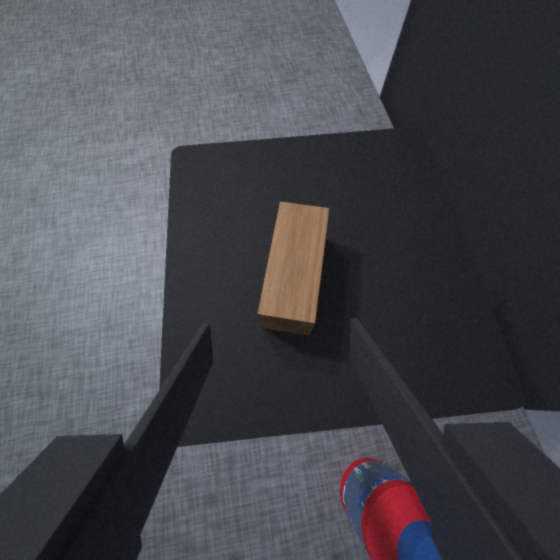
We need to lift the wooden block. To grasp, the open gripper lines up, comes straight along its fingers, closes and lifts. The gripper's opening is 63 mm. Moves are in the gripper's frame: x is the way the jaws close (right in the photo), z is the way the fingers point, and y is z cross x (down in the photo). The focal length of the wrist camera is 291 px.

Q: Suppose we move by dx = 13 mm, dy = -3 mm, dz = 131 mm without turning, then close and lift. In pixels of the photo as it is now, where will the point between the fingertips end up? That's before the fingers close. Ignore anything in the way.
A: [294, 272]

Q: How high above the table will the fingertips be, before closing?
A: 42 mm

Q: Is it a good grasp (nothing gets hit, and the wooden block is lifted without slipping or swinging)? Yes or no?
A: Yes
